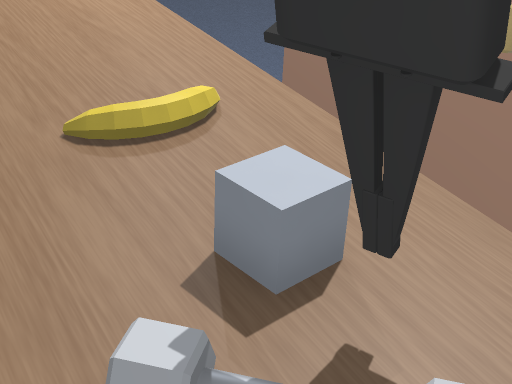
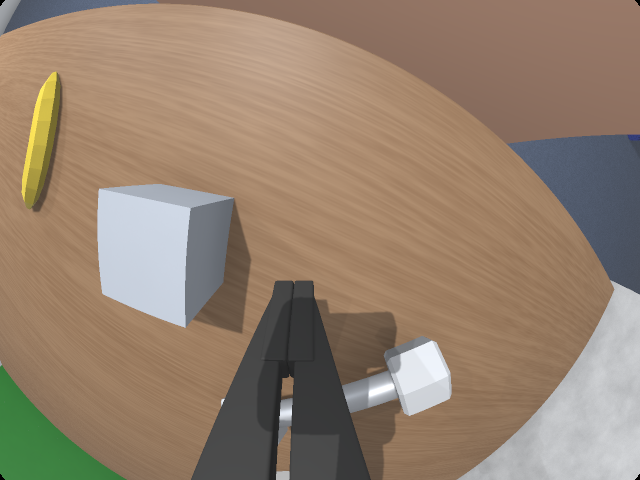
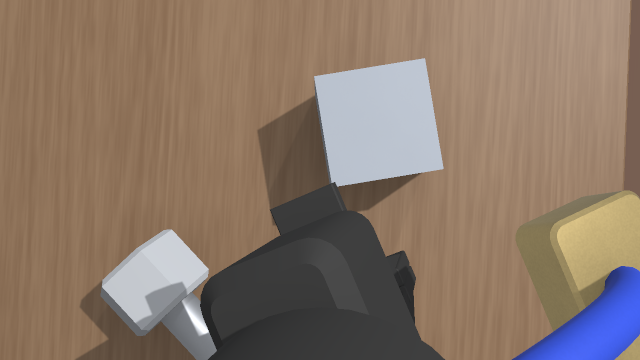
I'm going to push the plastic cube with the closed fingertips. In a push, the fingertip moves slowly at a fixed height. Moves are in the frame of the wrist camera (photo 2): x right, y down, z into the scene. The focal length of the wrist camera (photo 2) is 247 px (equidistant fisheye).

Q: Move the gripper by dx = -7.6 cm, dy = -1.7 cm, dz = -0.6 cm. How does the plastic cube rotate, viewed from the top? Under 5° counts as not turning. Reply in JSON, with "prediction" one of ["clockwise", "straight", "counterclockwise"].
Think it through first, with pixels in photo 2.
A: The push goes from (294, 290) to (151, 252).
In photo 2, it goes mostly left.
The center of mass is at (166, 243). Projected to the push's height, it's at (148, 252).
The push's line passes through the center of mass.
Pushing left, through the center of mass, slides it with almost no turn.
Answer: {"prediction": "straight"}

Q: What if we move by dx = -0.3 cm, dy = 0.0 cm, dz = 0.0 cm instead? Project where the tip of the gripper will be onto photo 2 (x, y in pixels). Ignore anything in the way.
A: (289, 290)

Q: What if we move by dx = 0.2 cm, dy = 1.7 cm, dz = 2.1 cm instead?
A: (302, 311)

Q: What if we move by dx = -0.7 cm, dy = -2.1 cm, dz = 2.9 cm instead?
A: (287, 245)

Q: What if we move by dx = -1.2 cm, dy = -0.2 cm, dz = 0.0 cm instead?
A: (270, 287)

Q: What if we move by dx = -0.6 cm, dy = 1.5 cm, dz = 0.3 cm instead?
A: (283, 318)

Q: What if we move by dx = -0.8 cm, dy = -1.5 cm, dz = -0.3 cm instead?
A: (275, 259)

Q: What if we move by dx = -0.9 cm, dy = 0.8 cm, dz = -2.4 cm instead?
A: (266, 321)

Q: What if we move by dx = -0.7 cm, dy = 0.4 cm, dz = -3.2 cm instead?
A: (265, 318)
